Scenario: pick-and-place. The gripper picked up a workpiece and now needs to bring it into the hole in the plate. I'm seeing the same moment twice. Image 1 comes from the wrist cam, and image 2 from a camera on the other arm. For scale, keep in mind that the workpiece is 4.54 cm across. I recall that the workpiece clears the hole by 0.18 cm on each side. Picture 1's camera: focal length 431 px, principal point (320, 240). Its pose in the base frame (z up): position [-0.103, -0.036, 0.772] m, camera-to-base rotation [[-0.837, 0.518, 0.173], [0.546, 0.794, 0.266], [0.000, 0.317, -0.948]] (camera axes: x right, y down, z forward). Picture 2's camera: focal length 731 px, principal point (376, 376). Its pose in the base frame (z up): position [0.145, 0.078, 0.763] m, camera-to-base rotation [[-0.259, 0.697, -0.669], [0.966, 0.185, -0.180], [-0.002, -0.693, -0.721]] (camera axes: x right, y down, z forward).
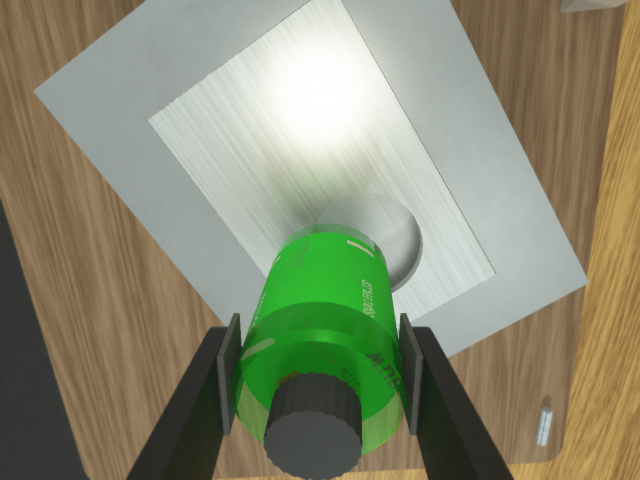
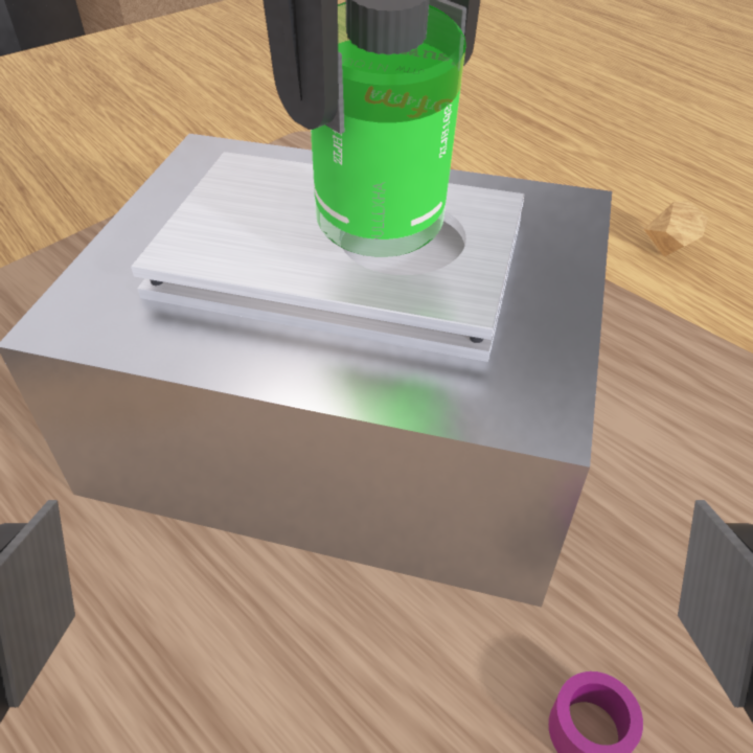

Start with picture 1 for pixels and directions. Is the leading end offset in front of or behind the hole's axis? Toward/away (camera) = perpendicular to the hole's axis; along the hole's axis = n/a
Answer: Behind
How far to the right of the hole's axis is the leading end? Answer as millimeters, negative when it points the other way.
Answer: -16.4
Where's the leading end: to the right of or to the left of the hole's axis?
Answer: Left
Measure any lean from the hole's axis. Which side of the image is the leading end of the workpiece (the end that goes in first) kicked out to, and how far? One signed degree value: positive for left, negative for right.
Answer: -5°
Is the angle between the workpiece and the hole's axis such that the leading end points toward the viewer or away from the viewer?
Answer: Toward
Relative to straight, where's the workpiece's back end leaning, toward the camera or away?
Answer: It's leaning away from the camera.
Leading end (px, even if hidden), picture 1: (329, 274)
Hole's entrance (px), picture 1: (365, 248)
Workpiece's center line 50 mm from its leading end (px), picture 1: (321, 360)
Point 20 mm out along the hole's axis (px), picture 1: (371, 266)
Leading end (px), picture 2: (379, 215)
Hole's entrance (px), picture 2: (402, 235)
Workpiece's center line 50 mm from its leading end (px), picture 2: (384, 88)
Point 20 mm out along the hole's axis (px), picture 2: (404, 190)
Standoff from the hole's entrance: 18.2 mm
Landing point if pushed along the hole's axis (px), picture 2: (379, 257)
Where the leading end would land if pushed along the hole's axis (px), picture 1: (329, 257)
